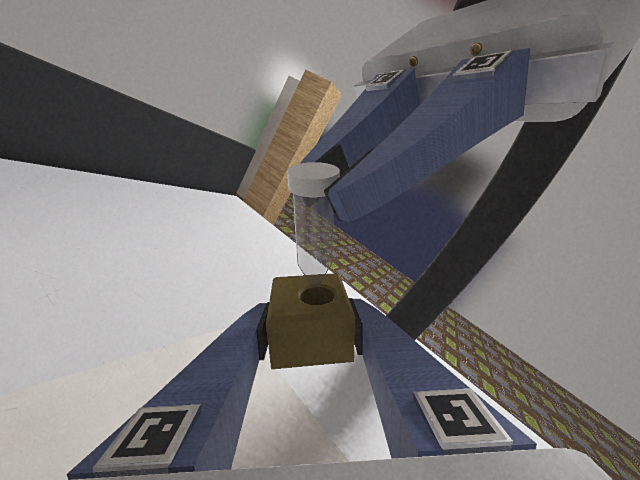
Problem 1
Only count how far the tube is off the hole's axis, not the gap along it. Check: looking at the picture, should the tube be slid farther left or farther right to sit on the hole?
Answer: Farther right
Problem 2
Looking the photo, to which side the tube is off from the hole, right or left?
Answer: Left
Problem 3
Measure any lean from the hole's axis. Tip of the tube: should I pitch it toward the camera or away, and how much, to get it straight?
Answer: Toward, 13°
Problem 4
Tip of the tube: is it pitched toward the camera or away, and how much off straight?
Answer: Away, 13°
